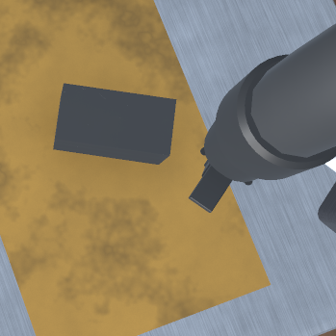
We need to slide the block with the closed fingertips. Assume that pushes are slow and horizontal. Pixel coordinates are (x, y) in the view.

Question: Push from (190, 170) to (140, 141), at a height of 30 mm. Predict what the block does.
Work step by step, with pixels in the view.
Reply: In the view, it goes mostly left.
The center of mass is at (112, 125).
The push's line passes through the center of mass.
Pushing left, through the center of mass, slides it with almost no turn.
Answer: It slides along with almost no turn.
